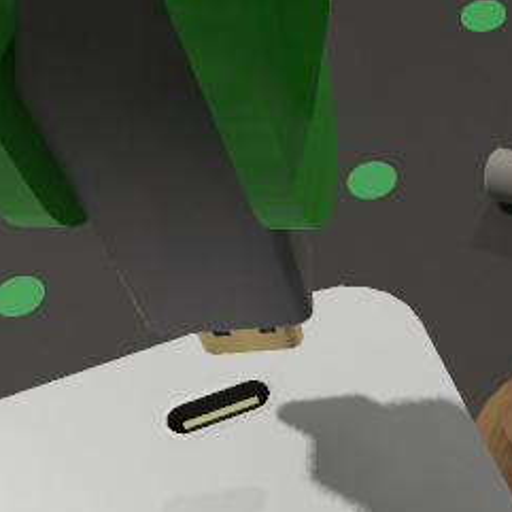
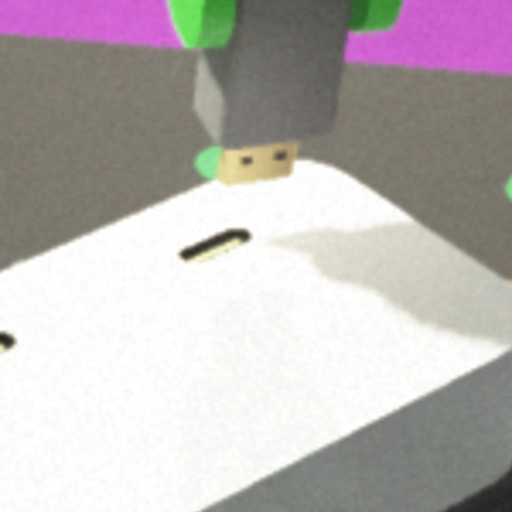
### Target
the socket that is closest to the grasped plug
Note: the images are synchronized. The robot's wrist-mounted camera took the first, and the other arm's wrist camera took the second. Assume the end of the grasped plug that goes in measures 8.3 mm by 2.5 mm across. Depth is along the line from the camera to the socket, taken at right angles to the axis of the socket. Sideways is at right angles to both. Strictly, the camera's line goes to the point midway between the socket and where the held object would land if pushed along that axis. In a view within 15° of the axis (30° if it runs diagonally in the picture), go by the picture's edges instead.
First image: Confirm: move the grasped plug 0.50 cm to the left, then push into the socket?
No. Tilt the grasped plug's rear end 5° away from the viewer, pivoting on its tip. Turn it 19° anticlockwise, as seen from its rear end. Then make that move, and slide it straight in.
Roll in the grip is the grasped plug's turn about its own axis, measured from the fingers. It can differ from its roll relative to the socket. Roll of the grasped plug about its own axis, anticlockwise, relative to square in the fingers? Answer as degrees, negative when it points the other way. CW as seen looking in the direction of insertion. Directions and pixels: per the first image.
7
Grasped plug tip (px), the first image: [254, 341]
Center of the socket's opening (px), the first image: [218, 407]
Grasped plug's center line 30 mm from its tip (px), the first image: [136, 67]
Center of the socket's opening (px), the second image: [215, 245]
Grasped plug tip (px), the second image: [255, 177]
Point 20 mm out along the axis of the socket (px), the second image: [225, 76]
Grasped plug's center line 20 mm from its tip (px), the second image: [278, 13]
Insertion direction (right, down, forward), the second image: [-0.06, 0.84, 0.54]
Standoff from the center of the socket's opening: 0.62 cm
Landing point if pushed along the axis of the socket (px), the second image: [251, 228]
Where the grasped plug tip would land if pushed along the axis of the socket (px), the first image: [273, 385]
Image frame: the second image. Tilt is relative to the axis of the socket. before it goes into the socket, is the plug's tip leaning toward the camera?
no
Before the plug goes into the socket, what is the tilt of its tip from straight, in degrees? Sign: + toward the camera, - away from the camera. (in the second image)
-4°
